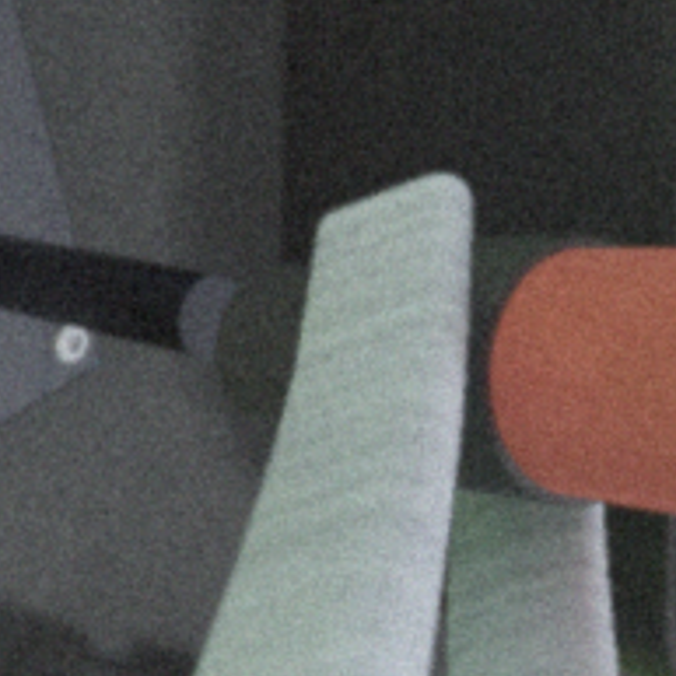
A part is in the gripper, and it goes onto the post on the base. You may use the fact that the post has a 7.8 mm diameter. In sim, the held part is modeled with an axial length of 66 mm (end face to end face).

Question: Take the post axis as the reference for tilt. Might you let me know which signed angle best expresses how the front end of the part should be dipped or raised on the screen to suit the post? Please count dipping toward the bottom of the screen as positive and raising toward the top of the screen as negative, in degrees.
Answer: -4°
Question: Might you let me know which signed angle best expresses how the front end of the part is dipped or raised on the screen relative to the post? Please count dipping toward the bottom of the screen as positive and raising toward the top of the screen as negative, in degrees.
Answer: +4°
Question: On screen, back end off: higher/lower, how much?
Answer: Higher, 4°
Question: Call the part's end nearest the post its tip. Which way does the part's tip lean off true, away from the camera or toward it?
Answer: Away
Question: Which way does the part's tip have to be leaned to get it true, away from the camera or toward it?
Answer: Toward
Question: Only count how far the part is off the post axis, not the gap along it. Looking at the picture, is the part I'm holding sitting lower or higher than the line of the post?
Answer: lower
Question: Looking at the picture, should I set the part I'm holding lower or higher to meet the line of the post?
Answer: higher
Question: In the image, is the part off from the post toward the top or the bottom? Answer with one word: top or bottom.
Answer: bottom
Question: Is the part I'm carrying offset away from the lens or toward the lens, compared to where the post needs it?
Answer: It's offset toward the lens.
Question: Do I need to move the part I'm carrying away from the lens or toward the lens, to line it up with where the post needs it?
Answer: I need to move it away from the lens.
